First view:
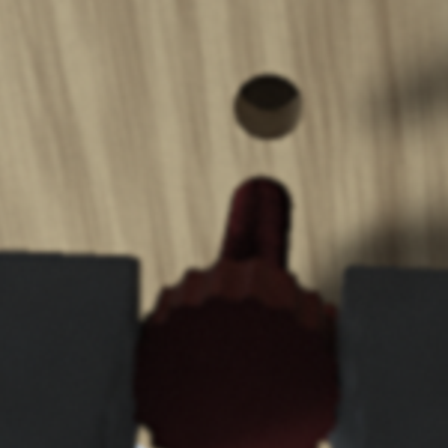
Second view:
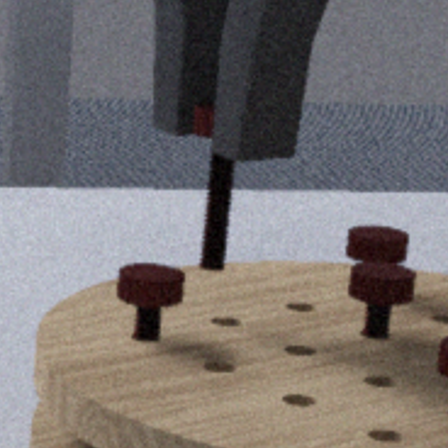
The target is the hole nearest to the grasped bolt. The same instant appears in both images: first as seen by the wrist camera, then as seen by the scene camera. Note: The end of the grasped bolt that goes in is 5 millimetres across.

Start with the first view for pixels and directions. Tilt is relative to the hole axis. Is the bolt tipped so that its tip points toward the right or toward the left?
Its tip points toward the right.
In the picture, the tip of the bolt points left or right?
right
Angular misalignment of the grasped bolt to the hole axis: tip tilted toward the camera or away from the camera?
Away
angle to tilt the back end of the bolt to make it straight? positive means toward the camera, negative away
-2.6°
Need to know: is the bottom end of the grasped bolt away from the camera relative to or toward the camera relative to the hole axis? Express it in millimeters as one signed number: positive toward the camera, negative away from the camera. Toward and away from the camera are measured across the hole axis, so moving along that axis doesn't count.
-4
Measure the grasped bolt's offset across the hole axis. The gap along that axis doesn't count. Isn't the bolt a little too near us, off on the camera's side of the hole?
No
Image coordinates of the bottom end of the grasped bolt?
(261, 204)
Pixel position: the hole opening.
(268, 107)
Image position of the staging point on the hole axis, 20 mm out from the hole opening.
(265, 203)
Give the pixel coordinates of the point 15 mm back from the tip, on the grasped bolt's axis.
(249, 285)
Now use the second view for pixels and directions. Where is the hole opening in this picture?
(225, 321)
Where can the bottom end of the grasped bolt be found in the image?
(211, 268)
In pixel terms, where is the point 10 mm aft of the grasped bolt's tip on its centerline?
(217, 214)
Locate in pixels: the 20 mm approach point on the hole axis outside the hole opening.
(235, 217)
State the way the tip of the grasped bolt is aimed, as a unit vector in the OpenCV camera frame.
[-0.07, 0.94, 0.35]
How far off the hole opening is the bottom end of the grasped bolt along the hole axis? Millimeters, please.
11 mm
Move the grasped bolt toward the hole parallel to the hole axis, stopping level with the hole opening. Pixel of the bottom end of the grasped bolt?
(206, 323)
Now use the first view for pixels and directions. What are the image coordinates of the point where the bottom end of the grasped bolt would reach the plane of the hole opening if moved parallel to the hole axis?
(263, 154)
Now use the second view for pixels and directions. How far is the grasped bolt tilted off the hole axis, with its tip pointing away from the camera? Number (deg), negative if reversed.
-3.3
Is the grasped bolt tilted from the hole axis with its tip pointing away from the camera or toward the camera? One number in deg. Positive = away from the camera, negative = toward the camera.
-3.3
